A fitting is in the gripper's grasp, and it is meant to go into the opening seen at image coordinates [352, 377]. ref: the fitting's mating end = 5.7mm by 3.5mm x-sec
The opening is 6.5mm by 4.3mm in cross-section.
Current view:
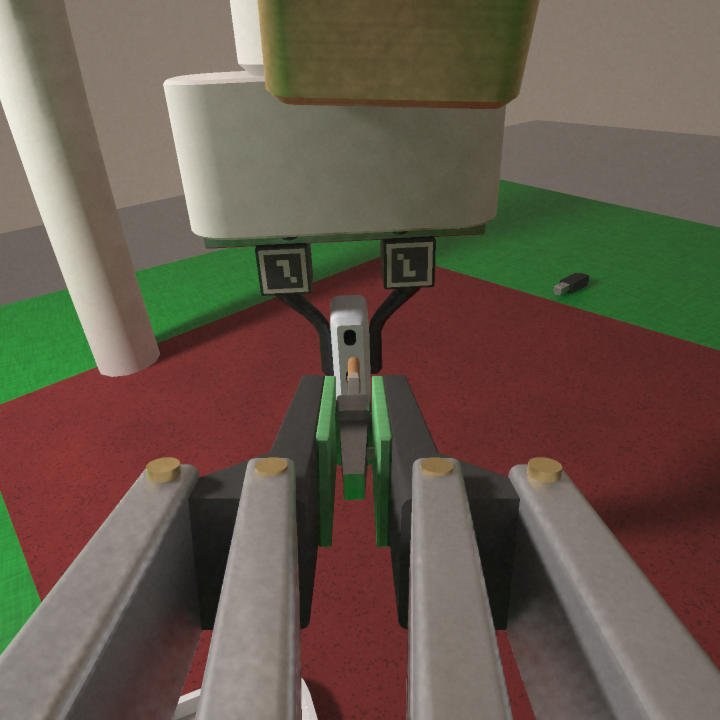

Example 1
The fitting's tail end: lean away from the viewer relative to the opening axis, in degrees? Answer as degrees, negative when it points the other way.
-16
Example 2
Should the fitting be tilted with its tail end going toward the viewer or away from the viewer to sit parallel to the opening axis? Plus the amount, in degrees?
Away, 16°
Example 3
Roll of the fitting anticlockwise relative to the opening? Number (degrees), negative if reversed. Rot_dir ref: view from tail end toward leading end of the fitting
-1
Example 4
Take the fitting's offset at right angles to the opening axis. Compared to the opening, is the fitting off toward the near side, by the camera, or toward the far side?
Toward the near side, 20.5 mm.
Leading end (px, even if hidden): (354, 364)
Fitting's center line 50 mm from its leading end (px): (354, 434)
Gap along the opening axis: 23.2 mm
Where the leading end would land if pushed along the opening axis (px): (352, 327)
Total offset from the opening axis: 20.5 mm
